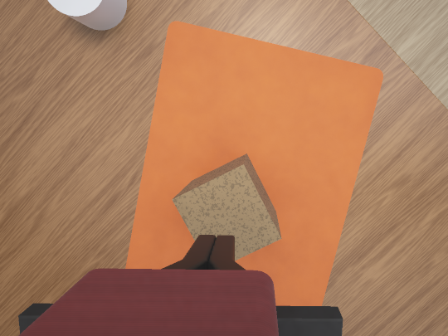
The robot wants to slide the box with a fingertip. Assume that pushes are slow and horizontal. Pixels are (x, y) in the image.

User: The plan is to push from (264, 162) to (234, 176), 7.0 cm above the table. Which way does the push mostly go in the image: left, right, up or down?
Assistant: left

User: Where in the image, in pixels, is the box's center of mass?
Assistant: (231, 206)

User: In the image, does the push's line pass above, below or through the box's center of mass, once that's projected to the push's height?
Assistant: Above it

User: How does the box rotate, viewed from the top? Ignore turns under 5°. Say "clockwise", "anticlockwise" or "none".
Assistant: anticlockwise
